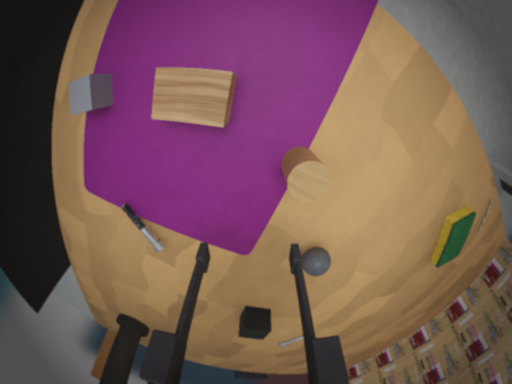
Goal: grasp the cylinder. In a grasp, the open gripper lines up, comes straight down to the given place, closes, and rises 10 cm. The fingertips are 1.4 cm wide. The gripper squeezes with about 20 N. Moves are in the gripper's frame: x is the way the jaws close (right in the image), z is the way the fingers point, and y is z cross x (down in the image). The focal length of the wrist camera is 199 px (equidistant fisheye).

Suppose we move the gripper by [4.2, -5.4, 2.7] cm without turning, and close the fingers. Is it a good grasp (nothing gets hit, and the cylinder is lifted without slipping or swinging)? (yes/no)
yes

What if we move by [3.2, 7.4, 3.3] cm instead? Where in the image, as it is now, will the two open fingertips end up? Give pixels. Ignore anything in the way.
[253, 277] and [306, 275]

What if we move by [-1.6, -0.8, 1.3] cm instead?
[192, 231] and [268, 232]

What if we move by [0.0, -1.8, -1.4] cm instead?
[201, 245] and [295, 246]

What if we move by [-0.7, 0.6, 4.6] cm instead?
[212, 221] and [275, 222]
